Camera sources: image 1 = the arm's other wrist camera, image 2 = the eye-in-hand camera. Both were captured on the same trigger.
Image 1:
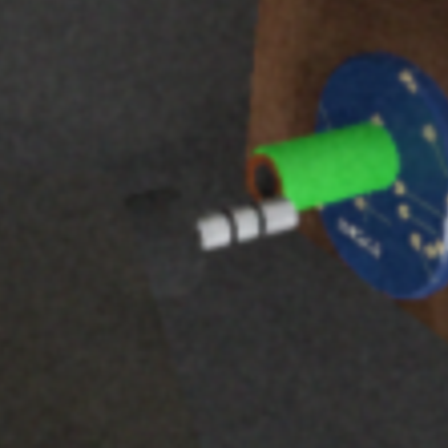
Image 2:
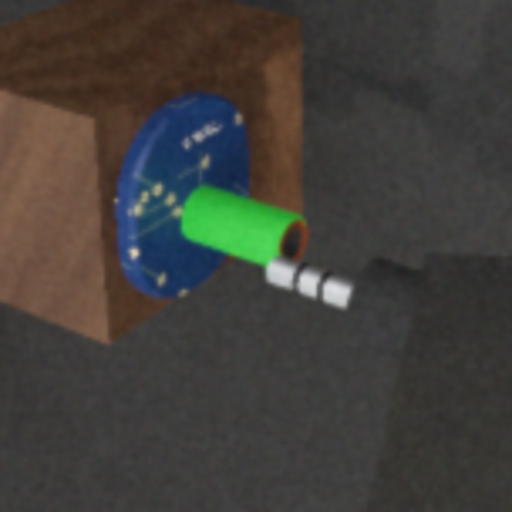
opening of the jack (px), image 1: (265,181)
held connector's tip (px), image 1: (290,210)
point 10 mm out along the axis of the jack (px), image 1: (186,201)
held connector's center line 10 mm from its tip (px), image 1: (209,231)
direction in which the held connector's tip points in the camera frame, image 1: [0.88, -0.12, 0.47]
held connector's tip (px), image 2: (272,267)
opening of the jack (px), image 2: (292,243)
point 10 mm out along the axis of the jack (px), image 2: (358,265)
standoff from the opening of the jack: 1.4 mm
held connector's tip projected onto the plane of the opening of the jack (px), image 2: (262,264)
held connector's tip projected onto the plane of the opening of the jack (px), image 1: (300,208)

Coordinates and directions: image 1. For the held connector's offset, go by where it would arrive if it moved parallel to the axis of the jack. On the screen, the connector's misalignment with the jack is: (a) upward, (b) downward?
(b) downward

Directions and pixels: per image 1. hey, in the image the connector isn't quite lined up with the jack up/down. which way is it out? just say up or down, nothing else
down

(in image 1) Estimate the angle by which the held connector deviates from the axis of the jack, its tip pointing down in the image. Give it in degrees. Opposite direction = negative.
1

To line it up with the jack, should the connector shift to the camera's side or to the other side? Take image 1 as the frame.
the other side

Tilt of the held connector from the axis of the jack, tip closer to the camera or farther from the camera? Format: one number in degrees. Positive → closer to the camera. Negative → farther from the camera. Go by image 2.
1
